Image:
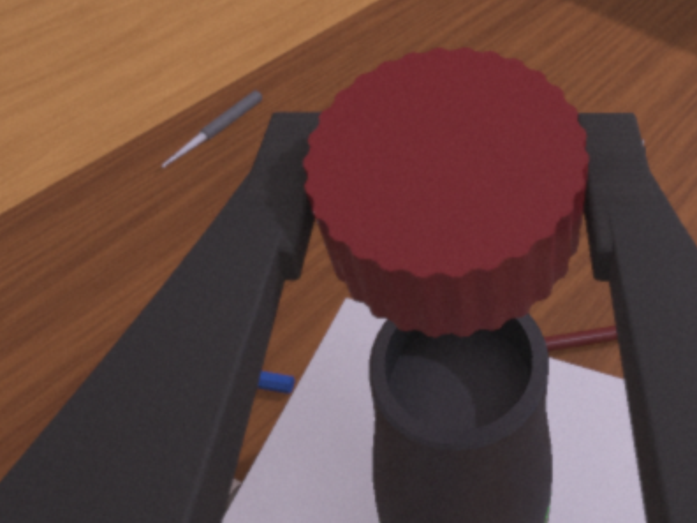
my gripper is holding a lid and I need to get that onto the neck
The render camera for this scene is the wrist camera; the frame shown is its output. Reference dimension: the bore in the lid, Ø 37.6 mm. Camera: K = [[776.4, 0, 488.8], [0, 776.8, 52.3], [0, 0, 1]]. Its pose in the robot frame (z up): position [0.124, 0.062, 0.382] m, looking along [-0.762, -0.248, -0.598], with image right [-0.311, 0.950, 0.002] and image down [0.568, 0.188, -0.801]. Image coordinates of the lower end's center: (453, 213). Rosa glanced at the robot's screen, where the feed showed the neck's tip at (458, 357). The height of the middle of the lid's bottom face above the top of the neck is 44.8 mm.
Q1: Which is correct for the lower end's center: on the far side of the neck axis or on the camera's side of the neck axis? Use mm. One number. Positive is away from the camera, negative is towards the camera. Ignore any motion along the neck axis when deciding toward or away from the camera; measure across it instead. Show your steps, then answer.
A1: Lower end at (453, 213), neck at (458, 357)
Gap along the axis ≈ 44.8 mm
Pushed straight on, it lands at (459, 363)
Its miss has a component of 5.5 px towards the camera
Scale that way ≈ 4.5 px/mm
Offset = 5.5 / 4.5 = 1.2 mm
Final answer: -1.2

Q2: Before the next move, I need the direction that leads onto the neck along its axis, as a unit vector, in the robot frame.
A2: [0.00, 0.00, -1.00]

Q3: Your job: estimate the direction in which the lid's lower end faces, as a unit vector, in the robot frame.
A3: [-0.16, -0.02, -0.99]

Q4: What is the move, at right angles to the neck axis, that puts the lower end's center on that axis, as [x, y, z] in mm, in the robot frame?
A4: [-1.1, -0.5, 0.0]

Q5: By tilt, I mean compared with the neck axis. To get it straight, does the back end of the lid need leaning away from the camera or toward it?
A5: Away from the camera

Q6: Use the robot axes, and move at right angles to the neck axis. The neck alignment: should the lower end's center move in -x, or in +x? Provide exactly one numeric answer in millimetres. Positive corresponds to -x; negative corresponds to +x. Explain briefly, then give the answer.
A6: Move right ≈ 0.0 mm, along [-0.37, 0.93, 0.00]
Move away from the camera ≈ 1.2 mm, along [-0.93, -0.37, 0.00]
x: 0.0 × -0.37 + 1.2 × -0.93 = -1.1 mm
Final answer: +1.1

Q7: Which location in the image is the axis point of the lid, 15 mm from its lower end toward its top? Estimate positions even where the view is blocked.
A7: (447, 160)

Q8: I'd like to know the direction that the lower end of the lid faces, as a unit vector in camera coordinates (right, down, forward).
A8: [0.03, 0.70, 0.72]

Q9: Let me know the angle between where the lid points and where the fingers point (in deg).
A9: 77°

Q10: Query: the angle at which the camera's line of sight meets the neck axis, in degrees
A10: 32°
